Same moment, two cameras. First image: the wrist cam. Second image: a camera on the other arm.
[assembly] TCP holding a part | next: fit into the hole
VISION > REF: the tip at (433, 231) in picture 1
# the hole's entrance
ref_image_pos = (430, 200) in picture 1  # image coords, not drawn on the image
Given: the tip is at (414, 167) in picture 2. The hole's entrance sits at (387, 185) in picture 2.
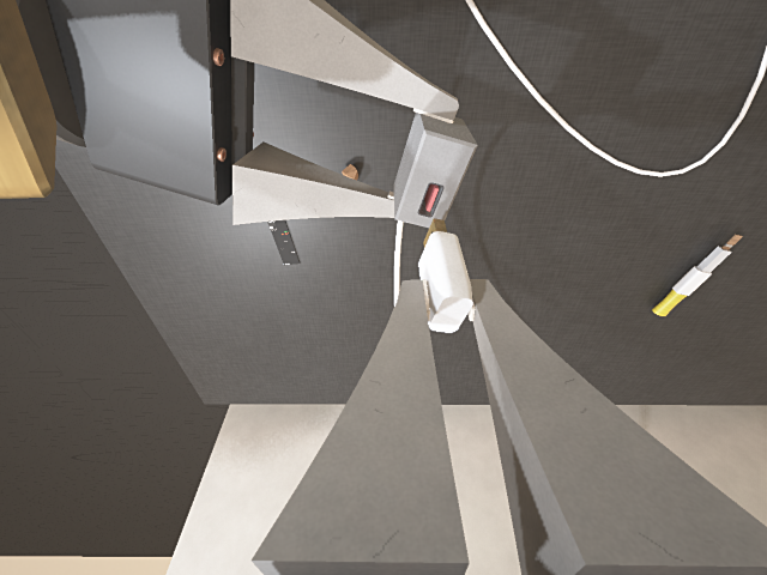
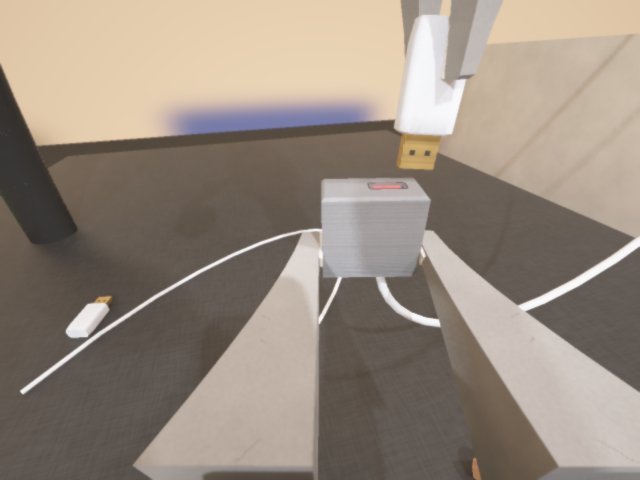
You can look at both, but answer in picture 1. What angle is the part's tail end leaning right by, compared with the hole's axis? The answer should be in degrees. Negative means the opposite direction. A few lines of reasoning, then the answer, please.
Tip at (433, 231)
30 mm back along its center line: (444, 286)
If it were straight, that would be at (443, 280)
The difference has a component of 0.2 px right
At about 3.11 px/mm, that's 0.2 / 3.11 = 0.1 mm
Its tail end leans asin(0.1 / 30) = 0° that way
Final answer: 0
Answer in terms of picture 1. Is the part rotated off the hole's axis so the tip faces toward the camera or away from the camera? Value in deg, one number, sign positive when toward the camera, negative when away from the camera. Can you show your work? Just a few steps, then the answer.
Tip at (433, 231)
30 mm back along its center line: (444, 286)
If it were straight, that would be at (443, 280)
The difference has a component of 6.0 px away from the camera
At about 2.33 px/mm, that's 6.0 / 2.33 = 2.6 mm
Its tail end leans asin(2.6 / 30) = 5° that way, so its tip points toward the camera
Final answer: 5
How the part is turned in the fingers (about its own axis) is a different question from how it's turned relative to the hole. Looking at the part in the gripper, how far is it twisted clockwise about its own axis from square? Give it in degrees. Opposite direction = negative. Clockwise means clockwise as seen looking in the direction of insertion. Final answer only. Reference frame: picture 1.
16
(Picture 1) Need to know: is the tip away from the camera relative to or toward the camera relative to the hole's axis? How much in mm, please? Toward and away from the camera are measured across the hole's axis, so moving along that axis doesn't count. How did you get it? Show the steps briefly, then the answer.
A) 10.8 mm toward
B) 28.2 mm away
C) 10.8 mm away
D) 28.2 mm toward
Picture 1: tip at (433, 231), hole at (430, 200)
Picture 2: tip at (414, 167), hole at (387, 185)
Let g be the gap along the axis, d the offset away from picture 1's camera, and s the offset to the right in picture 1
s ≈ -1.2 mm
In picture 1 it looks 11.8 mm out along the axis: 0.46 g + 0.89 d + 0.01 s = 11.8
In picture 2 it looks 6.8 mm out along the axis: 0.93 g + 0.24 d + 0.26 s = 6.8
Solving: g = 4.9 mm, d = 10.8 mm
Final answer: C
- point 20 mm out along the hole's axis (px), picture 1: (436, 227)
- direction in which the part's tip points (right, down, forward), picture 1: [-0.02, -0.71, 0.70]
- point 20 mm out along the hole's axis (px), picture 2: (393, 125)
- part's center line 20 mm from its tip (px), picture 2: (427, 106)
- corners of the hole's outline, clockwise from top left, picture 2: (368, 183), (403, 182), (407, 188), (370, 188)
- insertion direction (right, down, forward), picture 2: [0.02, 0.85, 0.53]
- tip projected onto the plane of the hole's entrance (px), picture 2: (412, 180)
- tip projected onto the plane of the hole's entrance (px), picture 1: (432, 225)
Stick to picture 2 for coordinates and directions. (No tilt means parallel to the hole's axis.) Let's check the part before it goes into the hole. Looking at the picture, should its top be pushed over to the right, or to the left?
Left
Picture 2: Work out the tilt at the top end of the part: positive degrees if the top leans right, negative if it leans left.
+3°
